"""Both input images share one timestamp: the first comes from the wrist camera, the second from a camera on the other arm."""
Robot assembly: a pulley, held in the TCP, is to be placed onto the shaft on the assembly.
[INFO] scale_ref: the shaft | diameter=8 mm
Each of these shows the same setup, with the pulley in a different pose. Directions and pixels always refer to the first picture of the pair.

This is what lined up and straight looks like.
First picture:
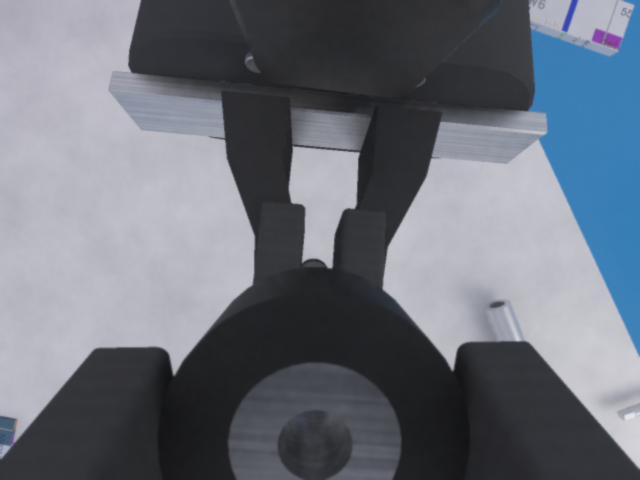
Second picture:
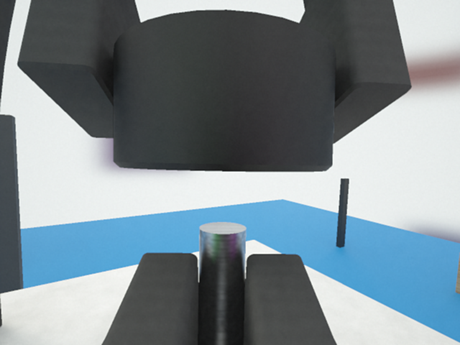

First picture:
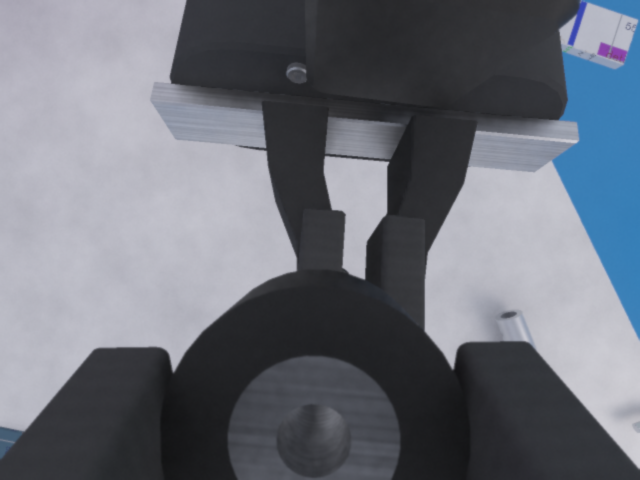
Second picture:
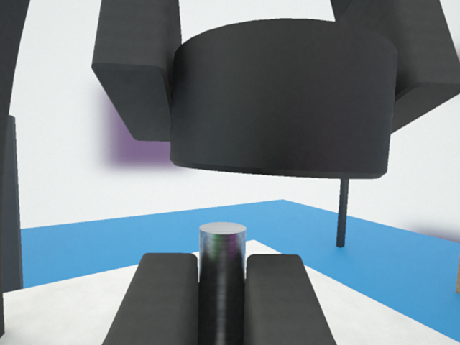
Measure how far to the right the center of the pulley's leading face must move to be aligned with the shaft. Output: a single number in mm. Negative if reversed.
8.1
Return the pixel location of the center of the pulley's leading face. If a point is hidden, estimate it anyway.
(317, 378)
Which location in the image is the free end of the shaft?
(361, 353)
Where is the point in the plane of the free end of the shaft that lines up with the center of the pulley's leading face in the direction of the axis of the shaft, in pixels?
(316, 353)
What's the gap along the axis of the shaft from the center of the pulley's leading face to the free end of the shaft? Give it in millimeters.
10.2 mm
